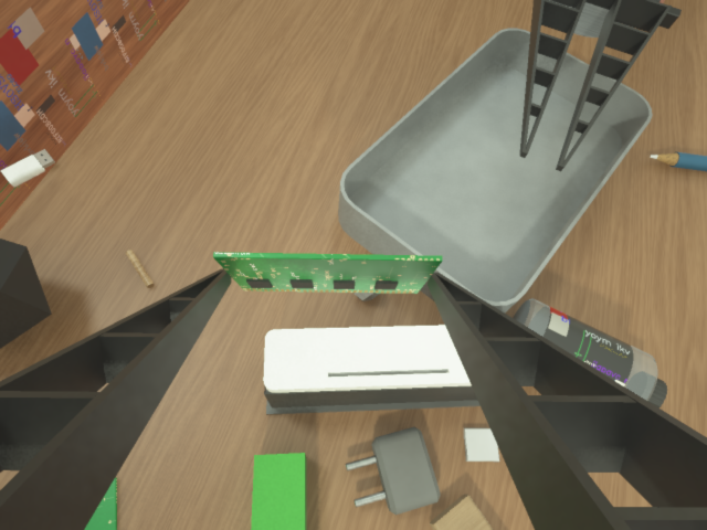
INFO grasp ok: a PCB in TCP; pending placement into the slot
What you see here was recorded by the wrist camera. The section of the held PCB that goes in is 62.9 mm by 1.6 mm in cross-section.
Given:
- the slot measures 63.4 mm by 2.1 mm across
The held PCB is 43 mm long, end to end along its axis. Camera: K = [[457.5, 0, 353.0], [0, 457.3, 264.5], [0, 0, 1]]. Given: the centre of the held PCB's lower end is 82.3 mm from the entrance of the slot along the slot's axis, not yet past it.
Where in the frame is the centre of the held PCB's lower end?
(331, 290)

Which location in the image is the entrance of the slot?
(389, 372)

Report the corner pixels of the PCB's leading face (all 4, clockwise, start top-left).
(247, 286), (413, 289), (414, 293), (247, 291)

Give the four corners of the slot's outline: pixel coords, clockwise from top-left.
(329, 372), (447, 368), (447, 372), (329, 376)

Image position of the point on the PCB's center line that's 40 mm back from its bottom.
(328, 259)

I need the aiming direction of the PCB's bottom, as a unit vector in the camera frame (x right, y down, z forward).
[-0.03, 0.27, 0.96]

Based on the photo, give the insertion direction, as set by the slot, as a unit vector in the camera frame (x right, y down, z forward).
[-0.07, 0.44, 0.89]

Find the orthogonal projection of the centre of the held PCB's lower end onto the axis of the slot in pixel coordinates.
(420, 319)

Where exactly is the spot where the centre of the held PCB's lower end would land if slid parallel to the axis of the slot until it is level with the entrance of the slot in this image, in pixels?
(327, 351)

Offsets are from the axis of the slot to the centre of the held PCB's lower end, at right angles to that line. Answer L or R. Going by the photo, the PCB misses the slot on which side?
L

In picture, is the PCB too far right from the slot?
No

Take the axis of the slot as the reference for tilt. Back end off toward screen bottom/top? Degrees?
Toward screen bottom, 11°

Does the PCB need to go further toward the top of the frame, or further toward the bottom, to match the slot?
Further toward the bottom

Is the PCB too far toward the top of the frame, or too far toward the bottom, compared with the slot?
Too far toward the top

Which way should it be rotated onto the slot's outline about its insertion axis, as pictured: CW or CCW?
CCW

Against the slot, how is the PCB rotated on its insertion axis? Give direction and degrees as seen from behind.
Clockwise 3°
